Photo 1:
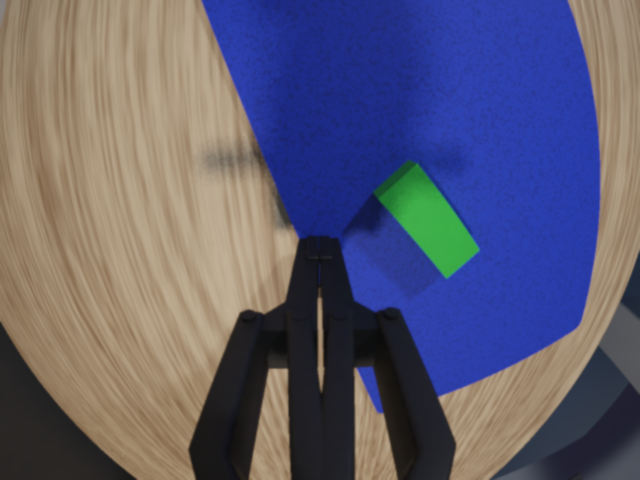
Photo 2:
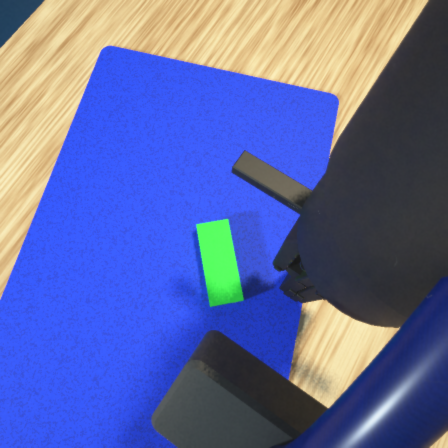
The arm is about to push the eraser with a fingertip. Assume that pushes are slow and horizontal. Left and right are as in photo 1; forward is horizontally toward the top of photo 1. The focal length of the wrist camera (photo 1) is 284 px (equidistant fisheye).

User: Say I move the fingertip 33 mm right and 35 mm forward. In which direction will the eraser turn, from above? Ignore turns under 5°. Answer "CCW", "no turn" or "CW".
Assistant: CW

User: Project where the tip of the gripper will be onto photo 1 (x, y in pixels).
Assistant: [393, 183]

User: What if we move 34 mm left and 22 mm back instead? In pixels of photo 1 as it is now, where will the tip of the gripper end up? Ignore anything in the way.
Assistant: [253, 292]
